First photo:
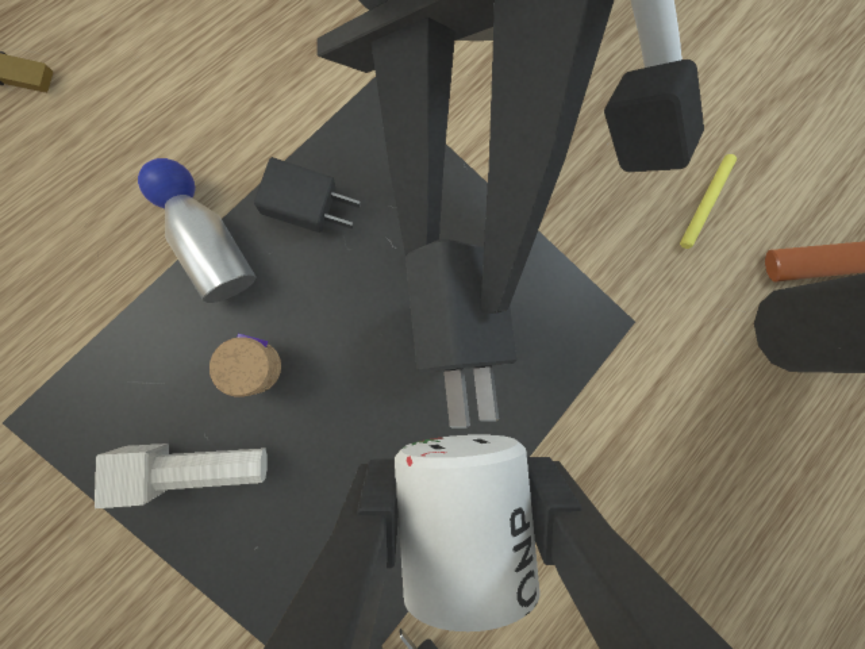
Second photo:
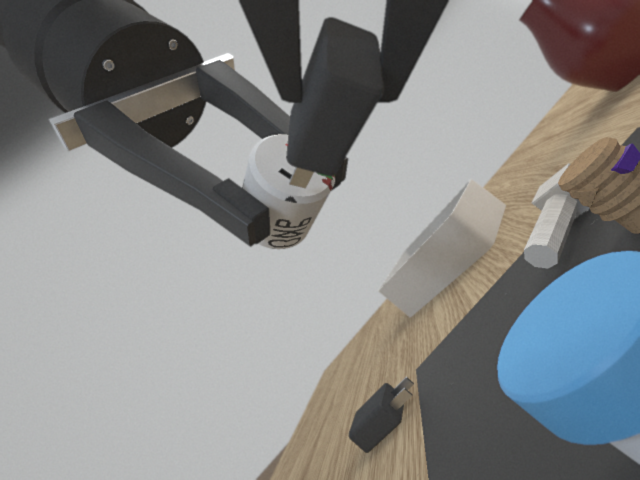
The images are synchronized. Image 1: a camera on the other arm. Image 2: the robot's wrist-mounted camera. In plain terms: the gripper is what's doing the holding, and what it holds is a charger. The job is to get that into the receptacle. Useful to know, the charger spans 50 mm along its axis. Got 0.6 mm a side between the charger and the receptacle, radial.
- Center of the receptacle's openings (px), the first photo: x=459, y=444
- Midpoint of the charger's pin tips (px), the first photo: x=475, y=424
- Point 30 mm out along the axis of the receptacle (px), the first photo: x=450, y=334
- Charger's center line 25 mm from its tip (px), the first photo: x=465, y=336
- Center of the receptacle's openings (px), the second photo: x=296, y=166
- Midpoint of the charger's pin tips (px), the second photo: x=298, y=172
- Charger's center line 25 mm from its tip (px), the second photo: x=321, y=122
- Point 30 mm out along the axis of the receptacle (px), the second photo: x=320, y=105
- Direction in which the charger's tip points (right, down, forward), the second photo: [-0.34, 0.50, 0.80]
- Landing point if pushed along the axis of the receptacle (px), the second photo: x=295, y=179
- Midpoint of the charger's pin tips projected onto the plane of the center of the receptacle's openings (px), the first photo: x=476, y=439
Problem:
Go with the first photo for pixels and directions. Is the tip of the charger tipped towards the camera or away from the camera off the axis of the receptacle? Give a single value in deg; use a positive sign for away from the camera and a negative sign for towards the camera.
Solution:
-1
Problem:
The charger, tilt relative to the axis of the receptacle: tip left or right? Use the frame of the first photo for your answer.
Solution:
Right
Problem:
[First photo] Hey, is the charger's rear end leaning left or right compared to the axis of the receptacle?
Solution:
Left
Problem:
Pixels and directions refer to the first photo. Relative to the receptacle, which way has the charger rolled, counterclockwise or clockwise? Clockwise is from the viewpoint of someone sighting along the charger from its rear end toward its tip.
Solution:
Counterclockwise
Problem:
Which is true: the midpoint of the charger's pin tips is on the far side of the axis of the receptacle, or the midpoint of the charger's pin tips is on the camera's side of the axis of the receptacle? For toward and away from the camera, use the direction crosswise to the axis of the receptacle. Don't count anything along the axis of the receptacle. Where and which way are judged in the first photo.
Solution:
Far side
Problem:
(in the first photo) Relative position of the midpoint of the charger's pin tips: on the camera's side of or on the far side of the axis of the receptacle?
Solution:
Far side
